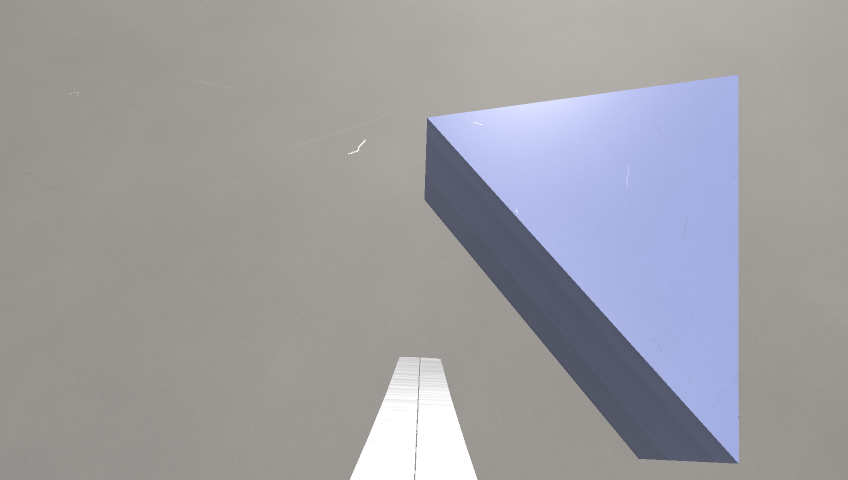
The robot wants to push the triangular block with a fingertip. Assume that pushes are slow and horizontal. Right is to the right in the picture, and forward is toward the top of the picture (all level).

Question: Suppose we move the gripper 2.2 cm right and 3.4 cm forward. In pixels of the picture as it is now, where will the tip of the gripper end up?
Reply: (510, 222)

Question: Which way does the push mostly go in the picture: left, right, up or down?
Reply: up

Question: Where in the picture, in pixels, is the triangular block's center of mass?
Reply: (595, 230)

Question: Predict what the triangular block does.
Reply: It slides, and turns clockwise by about 20° (seen from above).
